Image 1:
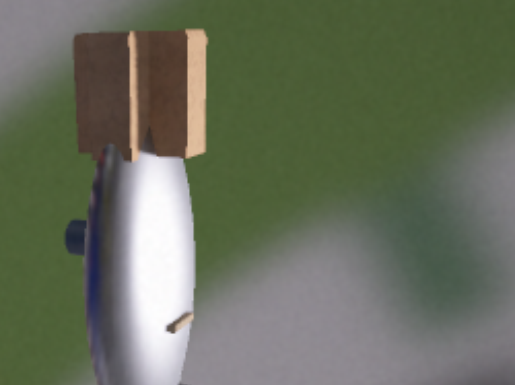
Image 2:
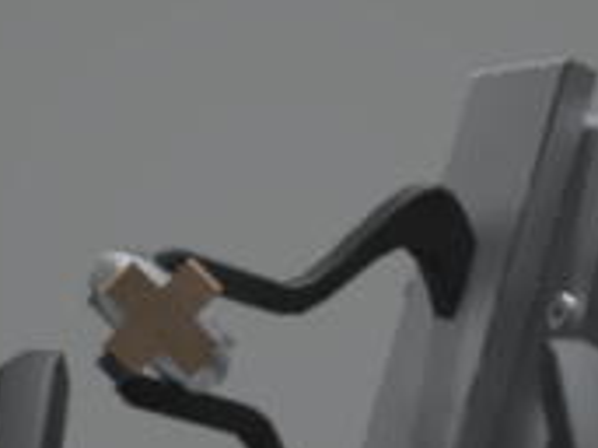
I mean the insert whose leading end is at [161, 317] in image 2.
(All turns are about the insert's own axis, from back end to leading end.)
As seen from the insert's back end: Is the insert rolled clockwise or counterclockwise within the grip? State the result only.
counterclockwise
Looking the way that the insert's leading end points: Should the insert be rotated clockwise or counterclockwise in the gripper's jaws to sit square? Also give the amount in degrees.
clockwise, 28°
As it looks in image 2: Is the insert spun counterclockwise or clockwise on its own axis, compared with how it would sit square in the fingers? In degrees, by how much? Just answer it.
clockwise, 28°
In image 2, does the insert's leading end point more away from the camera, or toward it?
toward
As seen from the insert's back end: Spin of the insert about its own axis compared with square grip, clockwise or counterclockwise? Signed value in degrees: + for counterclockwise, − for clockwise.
28
